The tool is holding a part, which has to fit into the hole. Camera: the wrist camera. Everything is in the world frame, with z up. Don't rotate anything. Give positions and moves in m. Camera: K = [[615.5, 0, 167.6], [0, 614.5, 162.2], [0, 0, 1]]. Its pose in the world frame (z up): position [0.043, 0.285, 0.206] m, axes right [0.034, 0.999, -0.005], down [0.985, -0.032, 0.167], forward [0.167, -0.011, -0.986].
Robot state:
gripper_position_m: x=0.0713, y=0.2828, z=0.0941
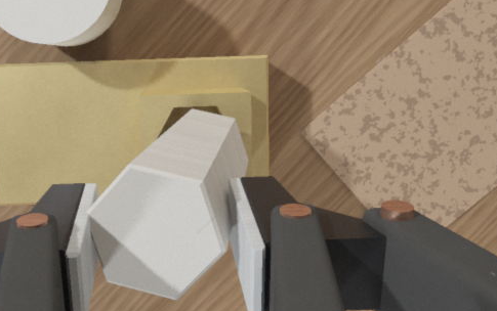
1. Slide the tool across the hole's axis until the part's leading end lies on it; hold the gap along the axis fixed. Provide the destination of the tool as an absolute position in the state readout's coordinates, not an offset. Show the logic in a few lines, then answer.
Now at x=0.0713, y=0.2828, z=0.0941
Move by x=-0.0006, y=-0.0022, z=0.0000
x: 0.0713 - 0.0006 = 0.0707
y: 0.2828 - 0.0022 = 0.2806
z: 0.0941 + 0.0000 = 0.0941
Answer: x=0.0707, y=0.2806, z=0.0941
